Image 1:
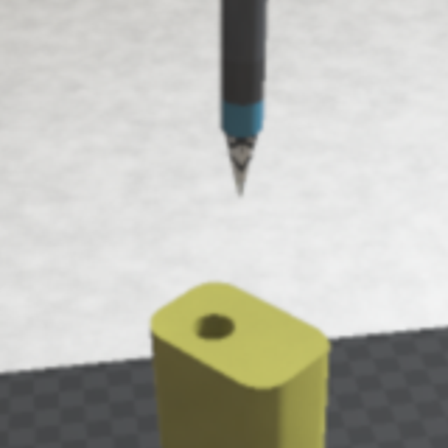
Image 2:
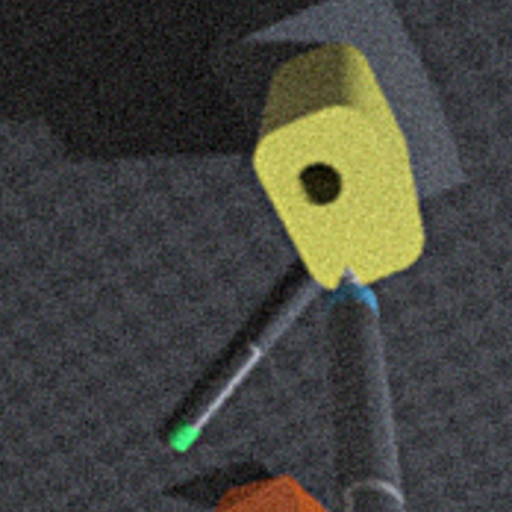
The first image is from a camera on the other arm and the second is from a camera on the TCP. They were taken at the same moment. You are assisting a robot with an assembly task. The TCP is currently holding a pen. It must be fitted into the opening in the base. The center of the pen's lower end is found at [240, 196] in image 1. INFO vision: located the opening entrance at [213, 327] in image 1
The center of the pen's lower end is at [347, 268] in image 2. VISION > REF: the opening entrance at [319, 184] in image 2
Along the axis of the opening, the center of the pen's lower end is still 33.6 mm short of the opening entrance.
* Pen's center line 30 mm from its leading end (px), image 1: [243, 48]
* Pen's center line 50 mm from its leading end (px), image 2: [361, 419]
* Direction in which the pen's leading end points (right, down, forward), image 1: [-0.01, 0.72, 0.70]
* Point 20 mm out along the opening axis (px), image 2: [317, 219]
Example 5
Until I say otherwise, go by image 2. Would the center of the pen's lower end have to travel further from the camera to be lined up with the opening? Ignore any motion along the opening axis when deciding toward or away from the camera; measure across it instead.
No
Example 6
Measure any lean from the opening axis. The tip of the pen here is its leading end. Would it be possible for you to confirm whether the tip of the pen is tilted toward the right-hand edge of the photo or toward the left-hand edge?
It is tilted toward the left-hand edge.
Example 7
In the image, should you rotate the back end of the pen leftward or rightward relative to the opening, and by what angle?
Leftward, 2°
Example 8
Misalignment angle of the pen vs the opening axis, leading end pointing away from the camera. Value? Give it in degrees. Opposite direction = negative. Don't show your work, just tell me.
0
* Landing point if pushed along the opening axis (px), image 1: [242, 330]
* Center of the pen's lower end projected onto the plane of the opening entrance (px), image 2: [346, 202]
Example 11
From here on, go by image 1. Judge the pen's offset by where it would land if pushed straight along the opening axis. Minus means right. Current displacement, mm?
-6.5 mm
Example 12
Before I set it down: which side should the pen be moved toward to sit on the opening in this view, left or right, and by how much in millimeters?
Left, 6.5 millimeters
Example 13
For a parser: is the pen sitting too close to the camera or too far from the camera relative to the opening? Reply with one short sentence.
It is too close to the camera.
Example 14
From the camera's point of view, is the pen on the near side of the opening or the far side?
The near side.
